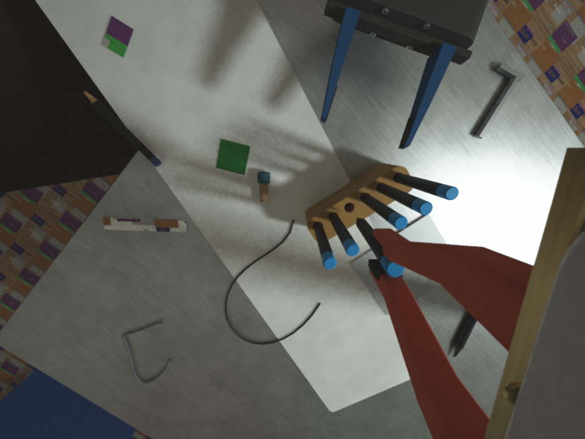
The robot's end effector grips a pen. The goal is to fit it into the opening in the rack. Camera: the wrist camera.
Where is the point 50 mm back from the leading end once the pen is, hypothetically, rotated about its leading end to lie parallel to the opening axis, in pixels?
(371, 233)
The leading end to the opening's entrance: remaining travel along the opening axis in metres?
Unclear from this far: probably 0.000 to 0.021 m. A closer look would settle it.
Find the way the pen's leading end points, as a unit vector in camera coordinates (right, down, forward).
[0.08, -0.22, 0.97]
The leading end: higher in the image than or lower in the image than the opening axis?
Lower
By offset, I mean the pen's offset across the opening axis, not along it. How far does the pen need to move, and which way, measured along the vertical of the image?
8 mm toward the top
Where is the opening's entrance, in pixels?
(349, 207)
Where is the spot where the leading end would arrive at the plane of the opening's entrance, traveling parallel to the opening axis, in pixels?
(353, 214)
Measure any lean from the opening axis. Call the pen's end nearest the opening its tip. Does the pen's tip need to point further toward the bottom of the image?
No
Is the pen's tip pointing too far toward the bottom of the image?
Yes
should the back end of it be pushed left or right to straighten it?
right
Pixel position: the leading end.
(357, 217)
